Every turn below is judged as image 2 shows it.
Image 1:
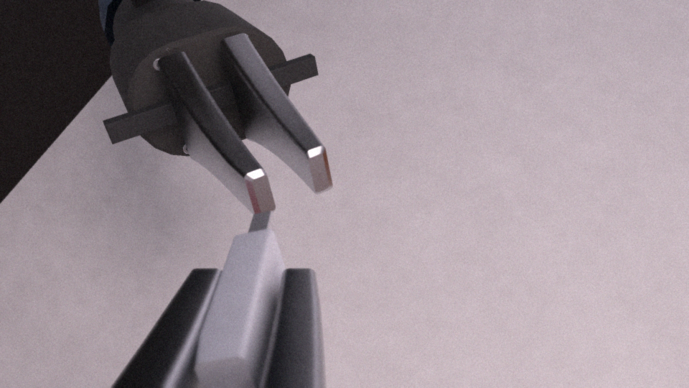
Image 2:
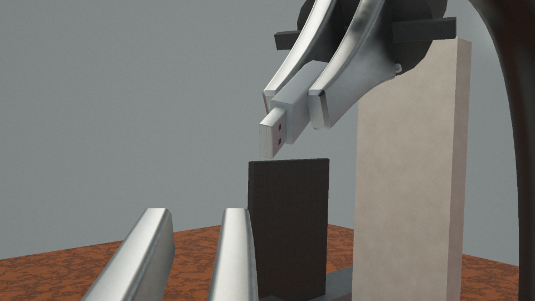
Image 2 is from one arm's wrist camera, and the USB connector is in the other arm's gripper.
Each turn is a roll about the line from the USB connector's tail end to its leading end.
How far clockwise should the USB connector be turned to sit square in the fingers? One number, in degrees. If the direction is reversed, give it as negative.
-12
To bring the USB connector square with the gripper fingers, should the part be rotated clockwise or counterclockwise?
Counterclockwise
